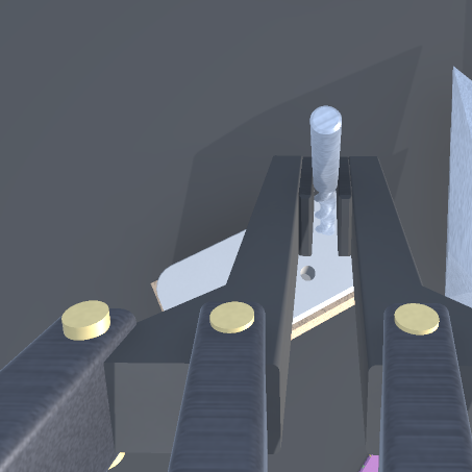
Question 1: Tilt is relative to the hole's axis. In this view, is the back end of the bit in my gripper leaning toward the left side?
Yes
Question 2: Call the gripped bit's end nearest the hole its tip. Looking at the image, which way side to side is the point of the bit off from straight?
Right
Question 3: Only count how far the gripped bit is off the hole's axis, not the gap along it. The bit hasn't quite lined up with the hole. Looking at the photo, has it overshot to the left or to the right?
It has overshot to the left.
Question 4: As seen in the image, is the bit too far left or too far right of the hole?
Too far left
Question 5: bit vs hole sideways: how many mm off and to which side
2.1 mm, left
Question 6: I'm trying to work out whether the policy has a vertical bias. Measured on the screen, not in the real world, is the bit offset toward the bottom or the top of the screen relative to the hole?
Bottom
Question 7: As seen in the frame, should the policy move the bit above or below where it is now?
Above
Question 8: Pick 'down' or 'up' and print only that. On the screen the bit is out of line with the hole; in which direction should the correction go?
up
